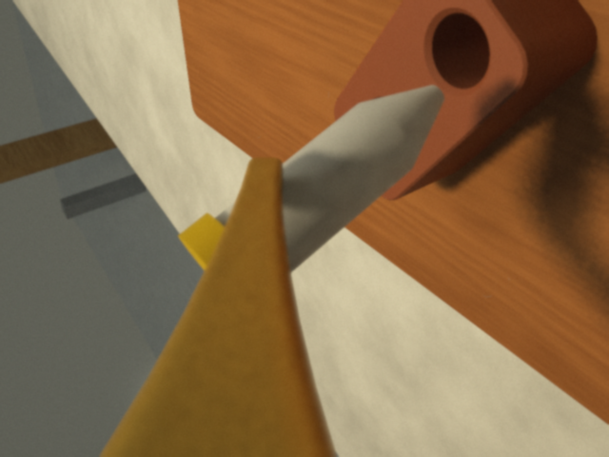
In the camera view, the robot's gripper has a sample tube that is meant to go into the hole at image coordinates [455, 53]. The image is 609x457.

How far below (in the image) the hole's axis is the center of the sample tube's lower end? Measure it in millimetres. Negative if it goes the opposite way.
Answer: 10.0
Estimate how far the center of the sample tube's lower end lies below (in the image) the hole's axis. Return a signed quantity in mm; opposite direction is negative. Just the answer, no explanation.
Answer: 10.0
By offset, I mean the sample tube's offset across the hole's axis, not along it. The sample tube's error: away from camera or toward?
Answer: Toward the camera.
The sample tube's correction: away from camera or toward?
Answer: Away from the camera.
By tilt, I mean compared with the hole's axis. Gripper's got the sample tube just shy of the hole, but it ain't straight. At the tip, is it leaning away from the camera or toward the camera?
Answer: Toward
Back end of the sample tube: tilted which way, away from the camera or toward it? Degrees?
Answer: Away from the camera, 12°
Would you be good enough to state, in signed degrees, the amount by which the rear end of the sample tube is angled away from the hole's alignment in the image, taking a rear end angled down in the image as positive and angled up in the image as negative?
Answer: +18°
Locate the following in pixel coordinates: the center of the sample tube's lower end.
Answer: (436, 93)
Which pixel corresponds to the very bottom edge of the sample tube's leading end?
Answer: (442, 102)
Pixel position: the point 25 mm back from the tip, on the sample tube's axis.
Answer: (374, 145)
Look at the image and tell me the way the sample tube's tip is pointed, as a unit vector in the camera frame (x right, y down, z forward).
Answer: [0.75, -0.63, 0.22]
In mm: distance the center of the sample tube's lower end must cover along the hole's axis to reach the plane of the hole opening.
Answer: 32.3 mm
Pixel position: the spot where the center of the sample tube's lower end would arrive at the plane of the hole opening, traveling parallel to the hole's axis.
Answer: (508, 67)
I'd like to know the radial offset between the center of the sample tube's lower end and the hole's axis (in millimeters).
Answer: 21.9
